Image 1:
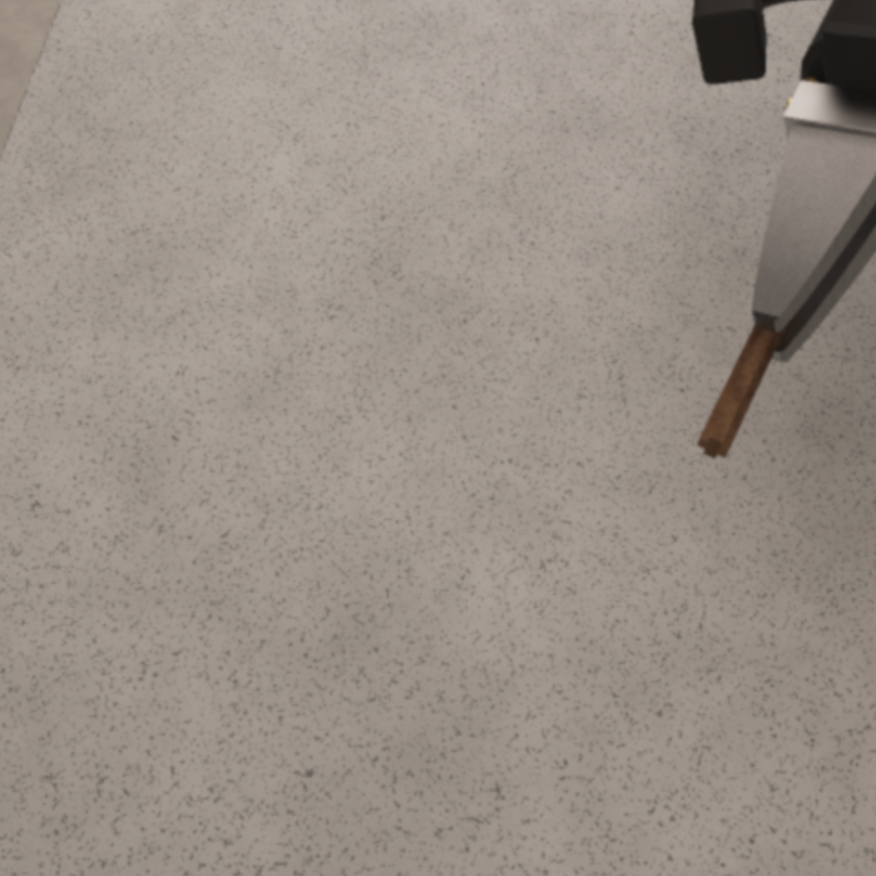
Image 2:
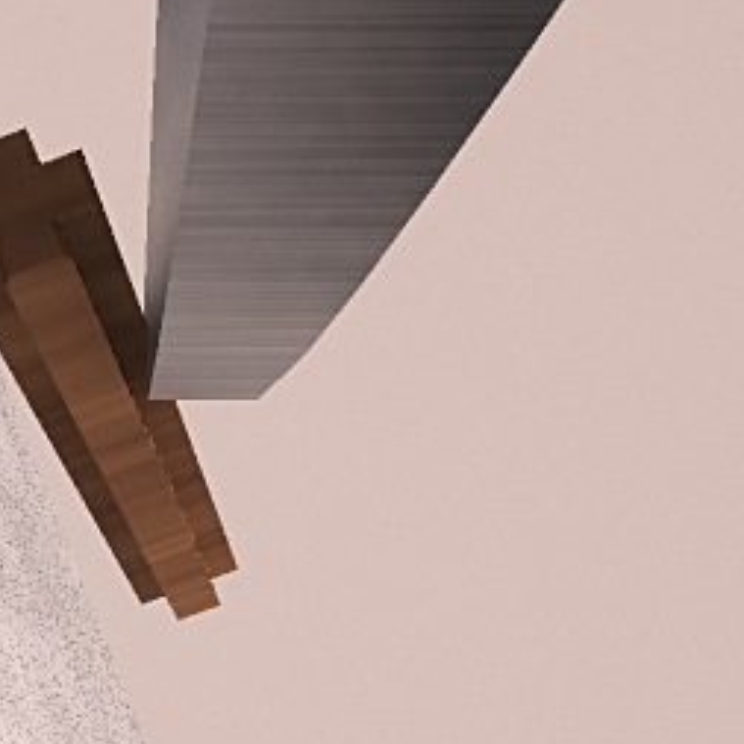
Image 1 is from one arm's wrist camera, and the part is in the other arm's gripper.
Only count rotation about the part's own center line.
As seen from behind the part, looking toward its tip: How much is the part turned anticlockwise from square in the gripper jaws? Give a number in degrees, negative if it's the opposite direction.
17.1
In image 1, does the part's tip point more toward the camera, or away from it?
Toward
